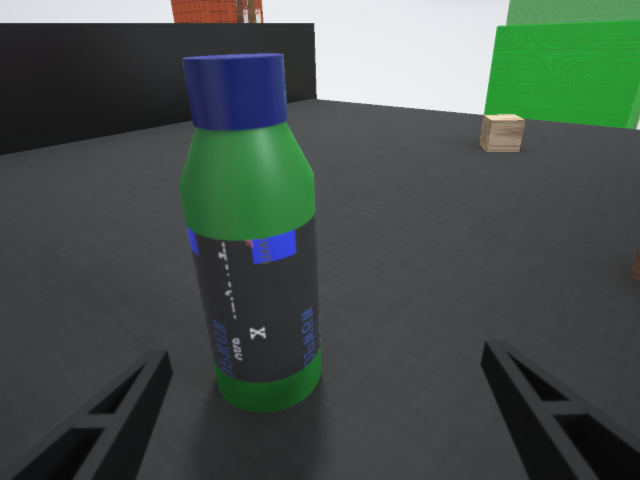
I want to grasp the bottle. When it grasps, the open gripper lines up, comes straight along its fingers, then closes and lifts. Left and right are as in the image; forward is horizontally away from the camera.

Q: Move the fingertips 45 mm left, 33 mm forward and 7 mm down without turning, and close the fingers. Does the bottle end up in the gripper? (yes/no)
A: no

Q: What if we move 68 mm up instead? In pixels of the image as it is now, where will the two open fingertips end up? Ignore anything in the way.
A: (90, 60) and (544, 44)

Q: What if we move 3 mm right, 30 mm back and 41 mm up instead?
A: (58, 292) and (637, 274)

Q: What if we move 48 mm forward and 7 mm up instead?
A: (212, 244) and (435, 237)

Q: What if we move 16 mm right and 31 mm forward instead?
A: (254, 290) and (499, 282)

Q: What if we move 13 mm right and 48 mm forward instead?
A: (253, 263) and (471, 256)

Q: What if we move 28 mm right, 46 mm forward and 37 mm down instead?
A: (300, 345) and (498, 339)
